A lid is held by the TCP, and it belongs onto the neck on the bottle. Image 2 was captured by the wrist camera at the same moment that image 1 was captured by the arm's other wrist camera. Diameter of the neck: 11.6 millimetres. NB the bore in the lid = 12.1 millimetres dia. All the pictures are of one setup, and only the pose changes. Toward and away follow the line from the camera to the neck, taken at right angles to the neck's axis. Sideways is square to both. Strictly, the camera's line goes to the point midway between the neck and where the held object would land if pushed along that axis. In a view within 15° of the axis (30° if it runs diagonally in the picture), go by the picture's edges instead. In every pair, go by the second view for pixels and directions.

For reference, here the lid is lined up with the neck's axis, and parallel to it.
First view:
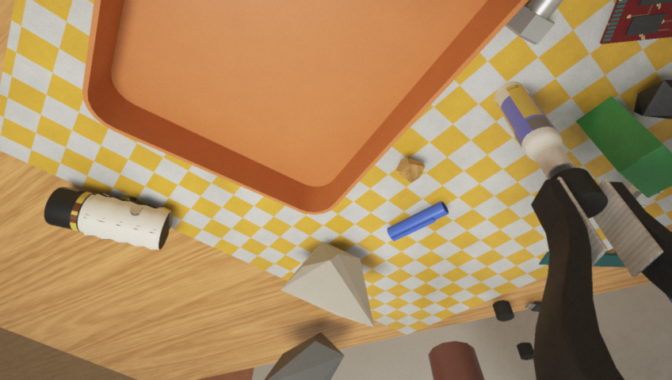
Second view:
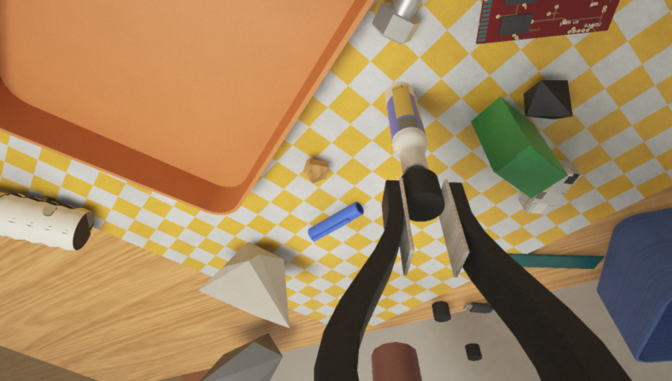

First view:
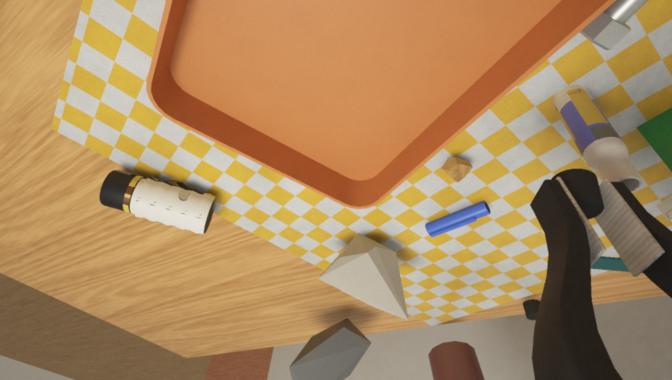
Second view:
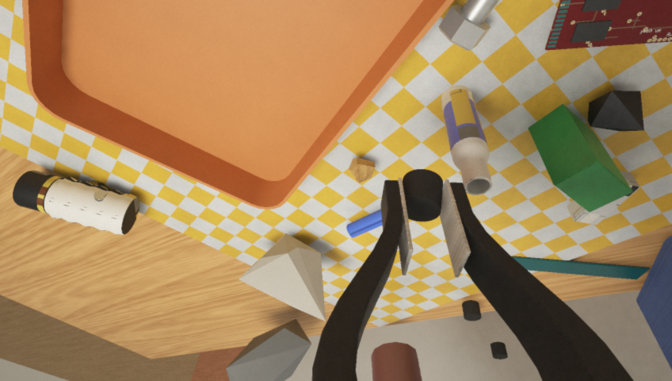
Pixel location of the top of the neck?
(478, 186)

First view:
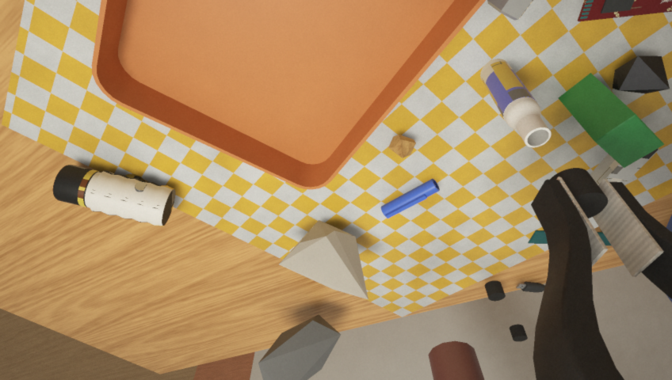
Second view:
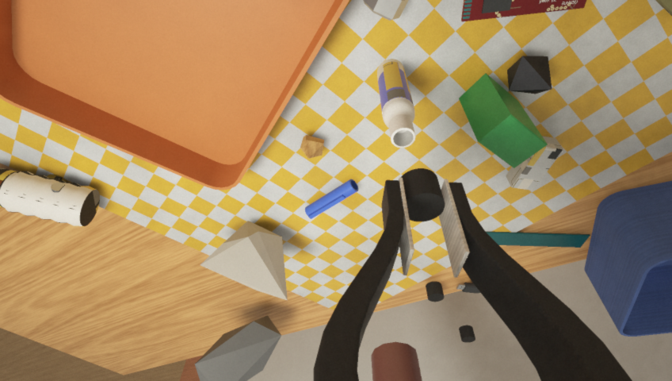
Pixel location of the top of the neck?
(403, 138)

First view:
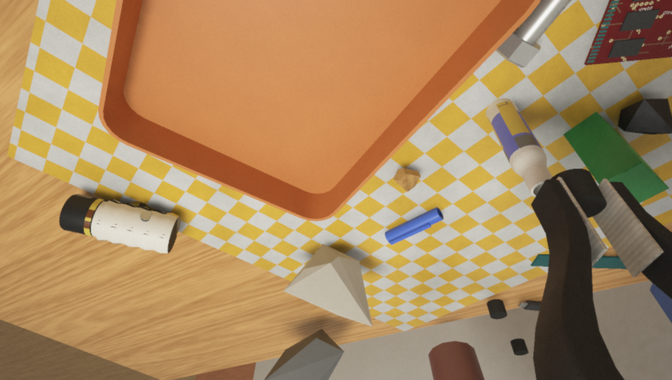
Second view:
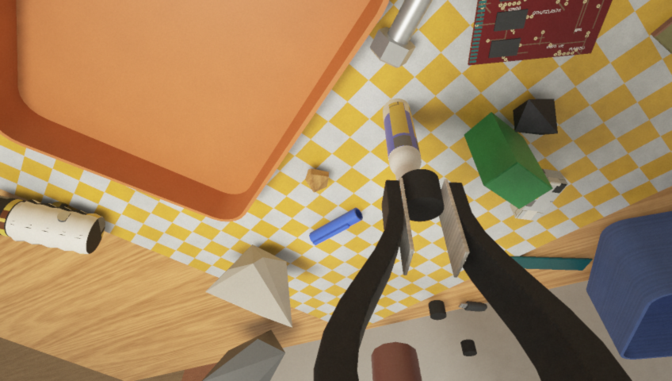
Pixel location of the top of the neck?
(410, 190)

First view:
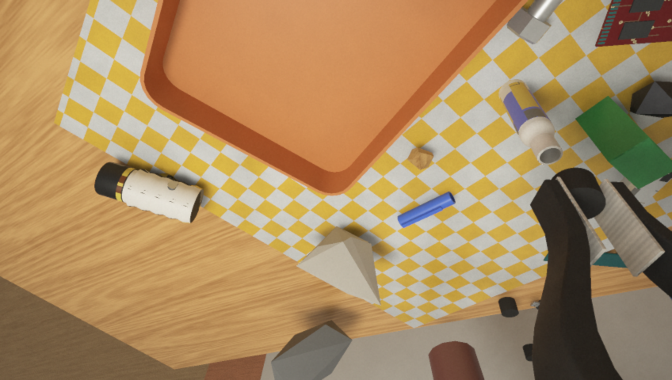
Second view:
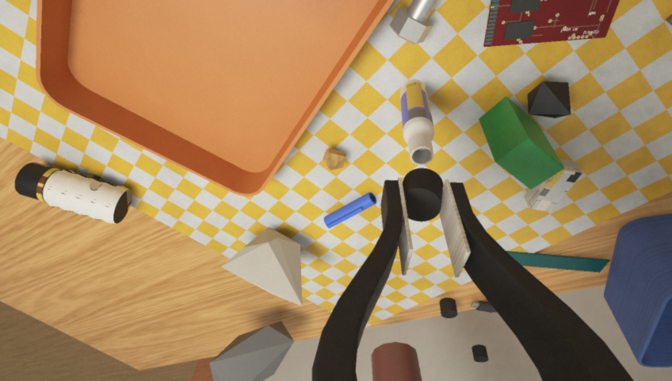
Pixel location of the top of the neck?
(421, 156)
